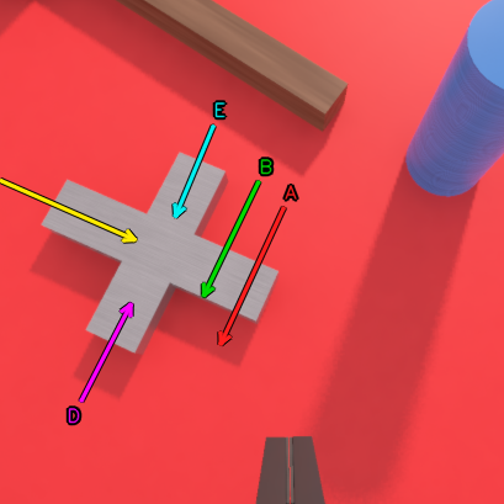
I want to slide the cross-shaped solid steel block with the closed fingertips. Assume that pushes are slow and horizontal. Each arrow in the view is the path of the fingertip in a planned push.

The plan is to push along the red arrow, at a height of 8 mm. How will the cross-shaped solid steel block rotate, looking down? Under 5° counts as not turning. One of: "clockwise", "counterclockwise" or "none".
clockwise
